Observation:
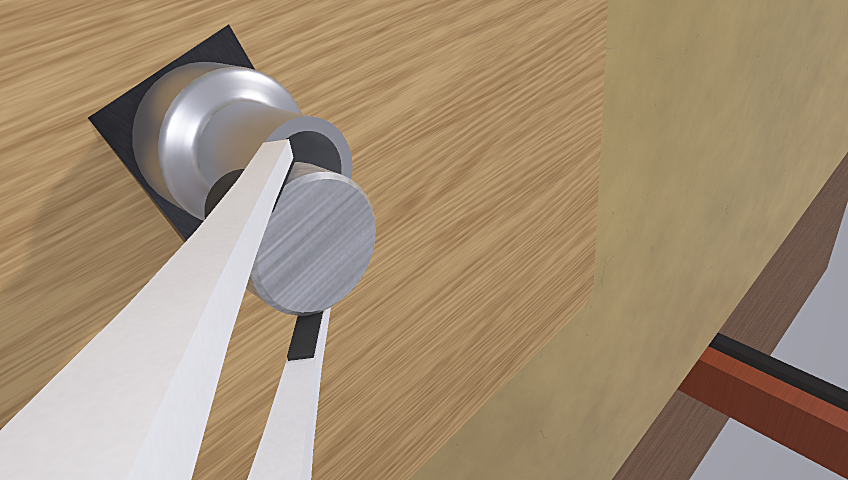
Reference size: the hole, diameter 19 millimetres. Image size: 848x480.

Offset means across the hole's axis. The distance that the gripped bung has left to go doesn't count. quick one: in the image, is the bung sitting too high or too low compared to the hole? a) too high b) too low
b
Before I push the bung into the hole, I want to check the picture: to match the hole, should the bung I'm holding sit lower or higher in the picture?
higher
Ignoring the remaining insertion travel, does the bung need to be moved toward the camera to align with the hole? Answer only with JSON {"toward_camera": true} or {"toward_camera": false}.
{"toward_camera": false}
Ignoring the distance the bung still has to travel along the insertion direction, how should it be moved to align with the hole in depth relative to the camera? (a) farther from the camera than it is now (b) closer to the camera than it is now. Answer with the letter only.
a
